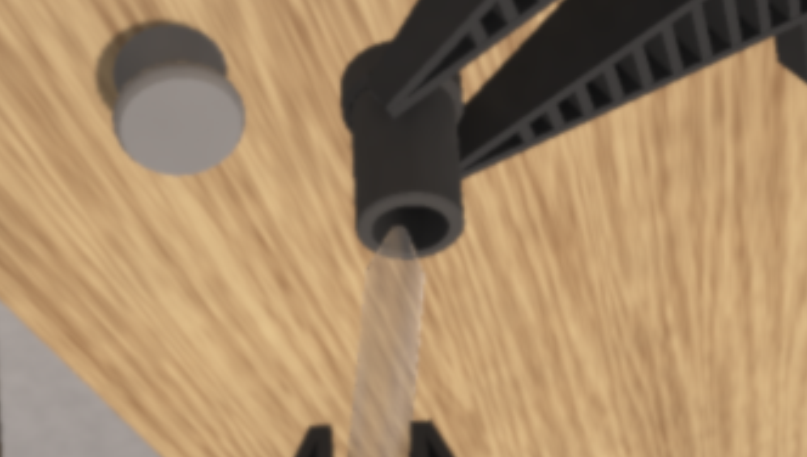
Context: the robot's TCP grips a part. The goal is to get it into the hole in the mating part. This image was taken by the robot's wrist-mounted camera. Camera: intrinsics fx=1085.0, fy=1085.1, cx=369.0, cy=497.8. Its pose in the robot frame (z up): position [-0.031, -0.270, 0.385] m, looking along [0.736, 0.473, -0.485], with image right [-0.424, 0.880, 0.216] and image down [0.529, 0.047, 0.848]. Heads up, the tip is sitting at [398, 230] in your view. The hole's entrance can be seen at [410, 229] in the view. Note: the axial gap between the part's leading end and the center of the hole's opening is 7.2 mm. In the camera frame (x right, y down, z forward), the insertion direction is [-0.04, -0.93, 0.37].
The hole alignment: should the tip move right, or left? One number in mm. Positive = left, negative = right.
-1.7

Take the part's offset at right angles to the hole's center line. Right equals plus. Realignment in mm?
1.7 mm

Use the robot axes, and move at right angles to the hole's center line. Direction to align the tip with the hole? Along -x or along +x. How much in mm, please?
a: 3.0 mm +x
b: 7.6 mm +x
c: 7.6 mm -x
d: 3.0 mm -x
b

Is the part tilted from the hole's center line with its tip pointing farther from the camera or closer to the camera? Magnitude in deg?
0 deg

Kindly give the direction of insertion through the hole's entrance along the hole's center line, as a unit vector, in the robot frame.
[-0.20, 0.10, -0.98]
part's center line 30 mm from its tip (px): [382, 415]
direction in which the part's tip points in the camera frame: [0.08, -0.93, 0.36]

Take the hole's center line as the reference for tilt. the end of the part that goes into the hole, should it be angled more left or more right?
left
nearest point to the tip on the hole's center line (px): [412, 268]

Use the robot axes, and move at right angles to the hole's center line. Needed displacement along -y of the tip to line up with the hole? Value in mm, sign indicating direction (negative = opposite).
-6.6
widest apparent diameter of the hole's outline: 78 px
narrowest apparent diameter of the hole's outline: 47 px
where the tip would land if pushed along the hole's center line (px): [396, 189]
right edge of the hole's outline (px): [449, 226]

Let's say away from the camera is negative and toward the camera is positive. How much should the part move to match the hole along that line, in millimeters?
-10.0 mm

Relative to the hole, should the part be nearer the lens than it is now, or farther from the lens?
Farther
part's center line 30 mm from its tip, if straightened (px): [410, 414]
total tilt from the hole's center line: 7 deg
